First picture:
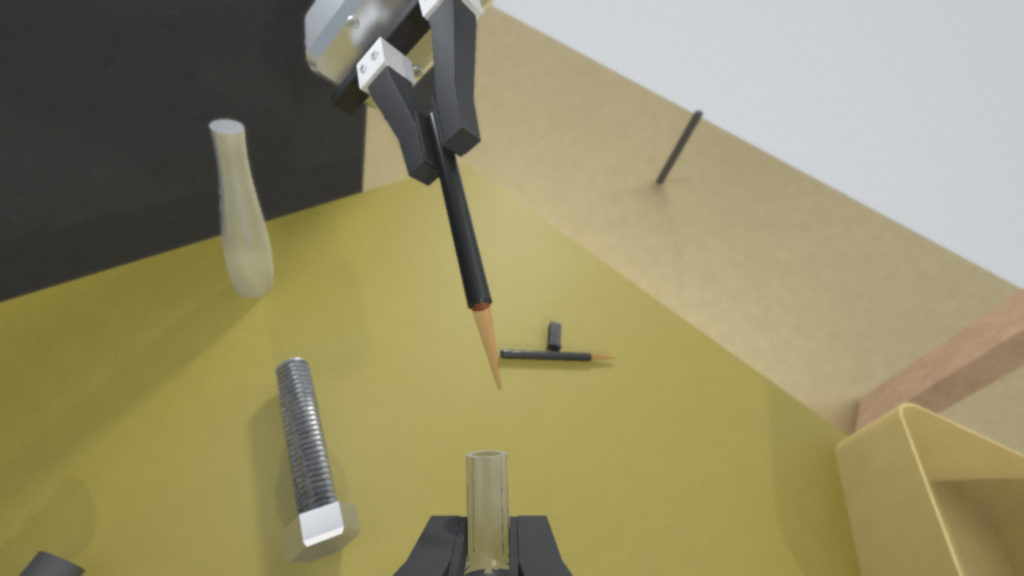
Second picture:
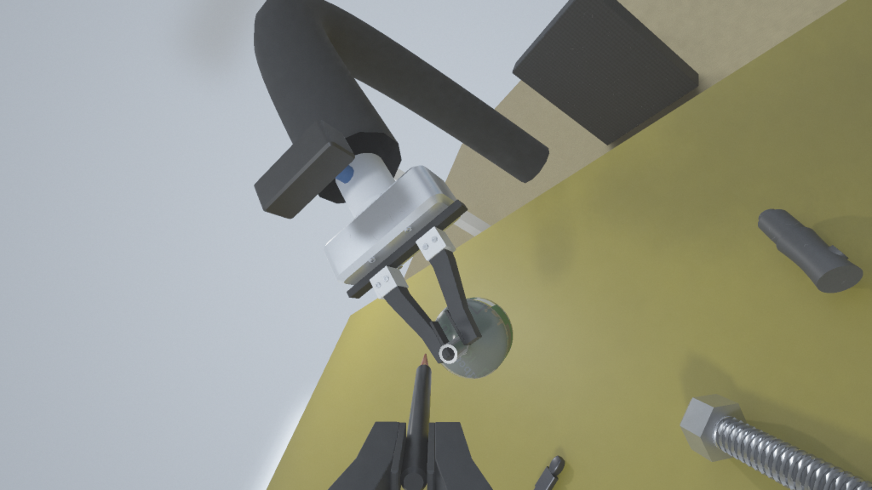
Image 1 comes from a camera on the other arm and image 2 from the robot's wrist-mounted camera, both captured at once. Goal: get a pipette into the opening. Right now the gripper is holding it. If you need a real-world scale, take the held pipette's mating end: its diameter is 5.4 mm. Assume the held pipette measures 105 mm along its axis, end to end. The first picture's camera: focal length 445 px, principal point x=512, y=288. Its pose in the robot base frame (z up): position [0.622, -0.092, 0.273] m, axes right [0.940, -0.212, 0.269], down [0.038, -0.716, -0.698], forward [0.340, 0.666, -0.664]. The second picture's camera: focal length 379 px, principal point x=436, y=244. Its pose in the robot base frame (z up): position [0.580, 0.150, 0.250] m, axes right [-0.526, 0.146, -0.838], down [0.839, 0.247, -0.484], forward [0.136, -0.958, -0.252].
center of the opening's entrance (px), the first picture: x=486, y=453
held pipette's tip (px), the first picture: x=500, y=389
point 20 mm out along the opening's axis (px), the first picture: x=485, y=379
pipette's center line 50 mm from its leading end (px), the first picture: x=464, y=236
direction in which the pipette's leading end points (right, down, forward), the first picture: [0.24, 0.86, -0.45]
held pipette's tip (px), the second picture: x=425, y=354
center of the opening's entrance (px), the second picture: x=448, y=354
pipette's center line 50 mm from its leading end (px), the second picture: x=421, y=394
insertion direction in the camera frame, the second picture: [0.33, 0.05, 0.94]
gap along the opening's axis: 17.2 mm
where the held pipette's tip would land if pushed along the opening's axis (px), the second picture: x=435, y=348
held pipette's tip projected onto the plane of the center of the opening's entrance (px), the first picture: x=501, y=457

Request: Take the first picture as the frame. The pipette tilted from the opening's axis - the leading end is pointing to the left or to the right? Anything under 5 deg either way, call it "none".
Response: right

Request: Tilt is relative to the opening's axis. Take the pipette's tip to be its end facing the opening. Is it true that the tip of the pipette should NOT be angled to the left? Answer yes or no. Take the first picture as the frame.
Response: no

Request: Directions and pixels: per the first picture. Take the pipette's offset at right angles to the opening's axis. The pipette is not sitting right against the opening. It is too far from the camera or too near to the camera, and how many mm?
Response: Too near to the camera, by 6.9 mm.

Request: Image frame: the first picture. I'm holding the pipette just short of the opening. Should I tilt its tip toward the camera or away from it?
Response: Away from the camera.

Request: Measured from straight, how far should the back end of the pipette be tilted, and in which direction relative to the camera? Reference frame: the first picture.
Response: 16°, toward the camera

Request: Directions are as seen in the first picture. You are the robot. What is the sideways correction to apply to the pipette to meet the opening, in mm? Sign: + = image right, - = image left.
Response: -4.0 mm

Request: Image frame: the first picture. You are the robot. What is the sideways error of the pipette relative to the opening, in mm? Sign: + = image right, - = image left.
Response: +4.0 mm

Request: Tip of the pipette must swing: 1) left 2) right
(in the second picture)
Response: 2
